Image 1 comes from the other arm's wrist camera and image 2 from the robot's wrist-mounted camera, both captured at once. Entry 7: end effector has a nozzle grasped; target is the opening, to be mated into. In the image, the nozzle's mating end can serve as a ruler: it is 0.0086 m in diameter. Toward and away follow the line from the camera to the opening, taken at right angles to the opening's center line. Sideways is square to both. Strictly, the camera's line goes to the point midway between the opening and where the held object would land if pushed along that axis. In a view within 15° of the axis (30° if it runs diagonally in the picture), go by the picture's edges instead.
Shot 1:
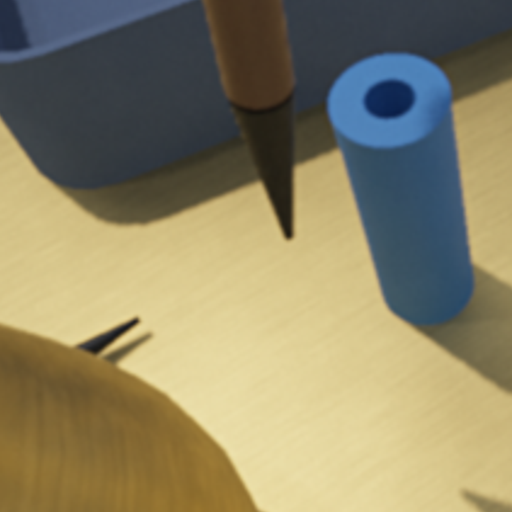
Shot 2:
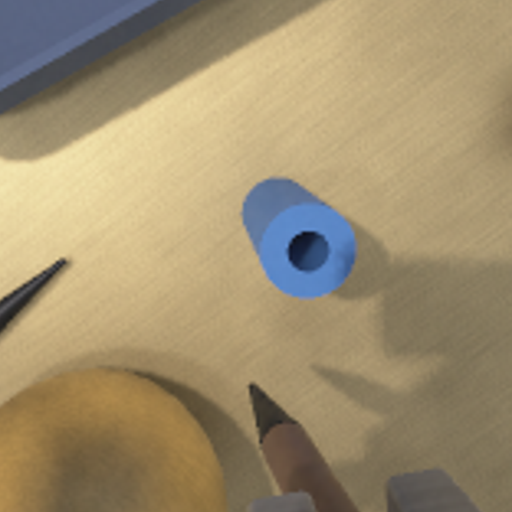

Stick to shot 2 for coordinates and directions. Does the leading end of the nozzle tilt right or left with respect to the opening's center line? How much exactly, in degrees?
6° left

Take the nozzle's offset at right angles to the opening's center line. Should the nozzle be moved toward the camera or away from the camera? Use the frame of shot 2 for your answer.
toward the camera

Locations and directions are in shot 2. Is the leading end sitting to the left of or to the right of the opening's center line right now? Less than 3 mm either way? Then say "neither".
left
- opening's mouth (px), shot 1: (389, 99)
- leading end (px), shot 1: (288, 236)
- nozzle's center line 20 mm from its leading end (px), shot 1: (272, 149)
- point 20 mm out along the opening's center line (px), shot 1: (371, 8)
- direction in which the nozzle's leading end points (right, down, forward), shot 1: [-0.04, 0.54, 0.84]
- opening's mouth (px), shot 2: (308, 251)
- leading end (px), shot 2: (252, 386)
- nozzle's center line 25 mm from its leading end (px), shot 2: (276, 429)
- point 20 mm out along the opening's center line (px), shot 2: (324, 271)
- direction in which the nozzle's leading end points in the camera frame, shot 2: [-0.19, -0.21, 0.96]
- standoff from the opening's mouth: 2.1 mm
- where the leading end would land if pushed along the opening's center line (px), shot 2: (251, 382)
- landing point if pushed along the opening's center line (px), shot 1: (292, 244)
